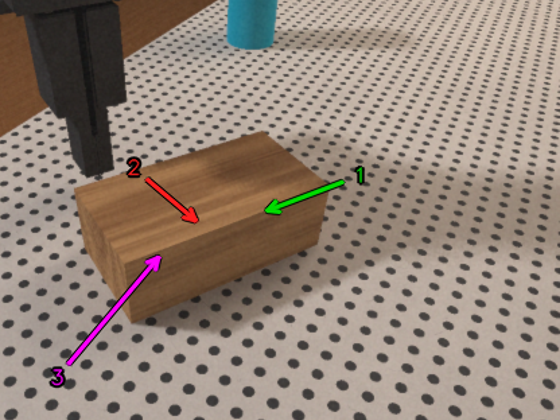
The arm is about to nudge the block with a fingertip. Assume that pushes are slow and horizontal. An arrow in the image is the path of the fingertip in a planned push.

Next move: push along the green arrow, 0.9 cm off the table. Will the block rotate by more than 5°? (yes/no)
no
